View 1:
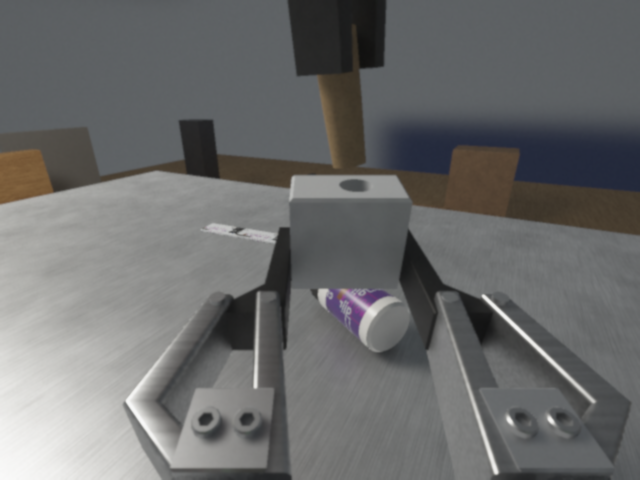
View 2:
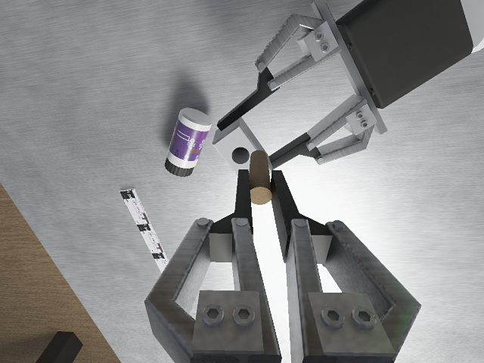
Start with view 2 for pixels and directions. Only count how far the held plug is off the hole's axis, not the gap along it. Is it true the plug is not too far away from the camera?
Yes
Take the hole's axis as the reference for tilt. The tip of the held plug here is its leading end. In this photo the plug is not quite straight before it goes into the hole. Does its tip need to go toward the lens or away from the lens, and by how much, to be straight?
Away from the lens, 14°
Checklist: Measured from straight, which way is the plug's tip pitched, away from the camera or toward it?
The tip is pitched 14° toward the camera.
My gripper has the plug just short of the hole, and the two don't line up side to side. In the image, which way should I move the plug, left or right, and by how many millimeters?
Left, 12.2 mm
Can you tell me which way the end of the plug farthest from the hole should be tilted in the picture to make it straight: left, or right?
Right
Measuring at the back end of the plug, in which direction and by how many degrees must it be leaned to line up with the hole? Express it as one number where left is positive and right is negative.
-5°
